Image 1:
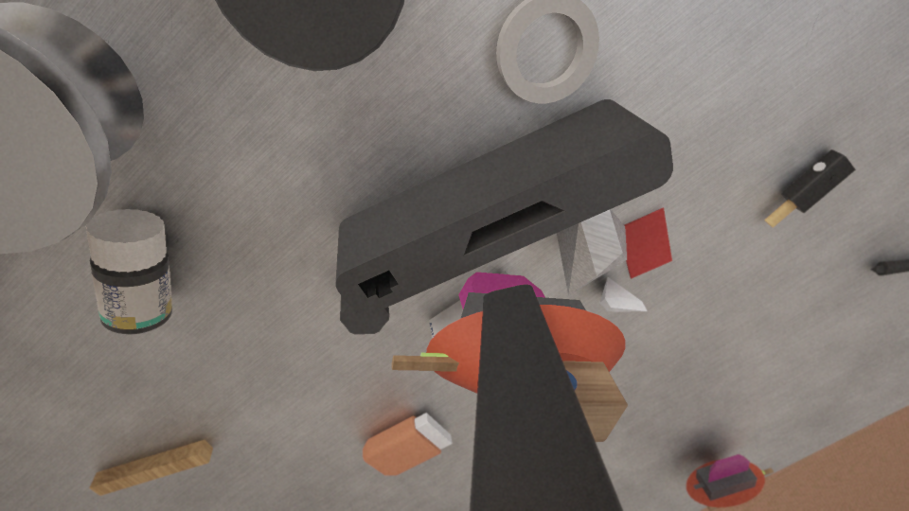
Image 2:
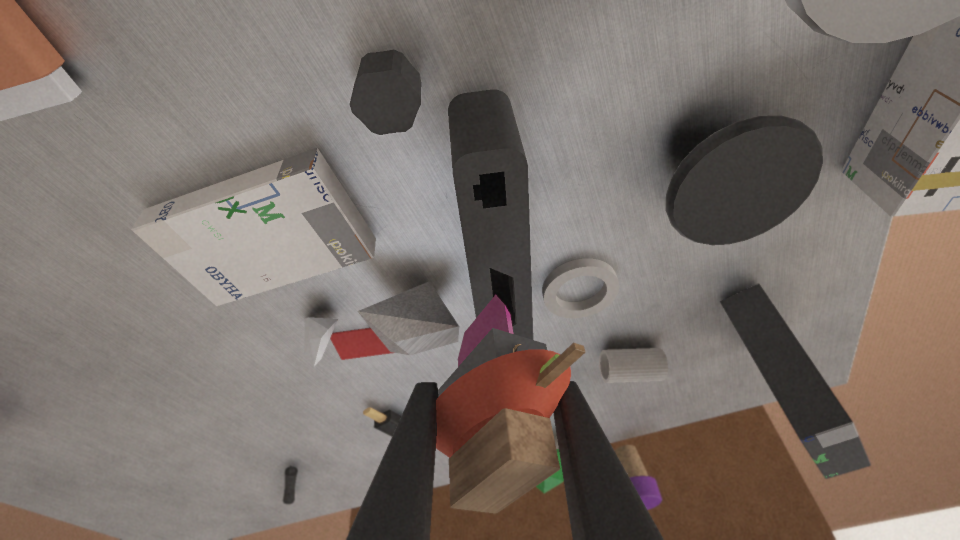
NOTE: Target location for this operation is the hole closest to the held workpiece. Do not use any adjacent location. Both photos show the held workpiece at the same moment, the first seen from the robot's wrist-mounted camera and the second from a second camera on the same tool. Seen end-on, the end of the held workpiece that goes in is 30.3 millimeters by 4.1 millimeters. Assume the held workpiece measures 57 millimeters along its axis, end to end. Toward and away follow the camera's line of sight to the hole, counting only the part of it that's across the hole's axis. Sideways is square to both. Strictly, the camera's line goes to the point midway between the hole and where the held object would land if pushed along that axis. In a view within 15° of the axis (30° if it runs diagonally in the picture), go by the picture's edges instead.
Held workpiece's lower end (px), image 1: (499, 277)
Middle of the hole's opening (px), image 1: (510, 225)
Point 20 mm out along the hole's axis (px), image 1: (527, 258)
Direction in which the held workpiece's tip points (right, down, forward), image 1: [-0.17, -0.56, 0.81]
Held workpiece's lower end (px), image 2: (483, 315)
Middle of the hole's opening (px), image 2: (504, 303)
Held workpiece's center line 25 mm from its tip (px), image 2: (490, 379)
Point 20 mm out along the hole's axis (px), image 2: (510, 347)
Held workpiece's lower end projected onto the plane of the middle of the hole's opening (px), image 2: (479, 286)
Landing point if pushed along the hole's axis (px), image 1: (489, 254)
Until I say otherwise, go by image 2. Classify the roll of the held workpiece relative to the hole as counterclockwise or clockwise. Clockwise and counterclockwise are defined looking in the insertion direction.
Clockwise
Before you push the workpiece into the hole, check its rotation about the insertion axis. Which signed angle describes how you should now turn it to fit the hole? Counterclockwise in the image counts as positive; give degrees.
+35°
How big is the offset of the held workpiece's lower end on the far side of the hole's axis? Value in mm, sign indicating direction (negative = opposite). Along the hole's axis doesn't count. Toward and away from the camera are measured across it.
-11
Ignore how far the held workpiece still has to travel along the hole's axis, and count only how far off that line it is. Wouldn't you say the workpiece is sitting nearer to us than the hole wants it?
Yes
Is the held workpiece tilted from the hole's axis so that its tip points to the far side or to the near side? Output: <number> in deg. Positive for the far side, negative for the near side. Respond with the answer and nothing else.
0
